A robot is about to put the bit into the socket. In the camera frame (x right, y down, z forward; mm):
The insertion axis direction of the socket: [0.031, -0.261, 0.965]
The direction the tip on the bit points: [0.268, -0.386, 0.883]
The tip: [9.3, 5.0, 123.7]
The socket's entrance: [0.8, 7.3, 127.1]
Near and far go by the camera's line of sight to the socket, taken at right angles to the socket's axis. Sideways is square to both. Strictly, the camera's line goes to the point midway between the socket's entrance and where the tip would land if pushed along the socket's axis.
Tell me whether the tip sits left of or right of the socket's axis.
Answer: Right
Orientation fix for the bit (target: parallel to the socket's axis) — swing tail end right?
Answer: Yes
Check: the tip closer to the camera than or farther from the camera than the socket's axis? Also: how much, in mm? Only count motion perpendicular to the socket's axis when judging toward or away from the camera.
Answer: 3 mm closer
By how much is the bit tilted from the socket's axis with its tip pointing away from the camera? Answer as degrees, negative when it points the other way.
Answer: -8
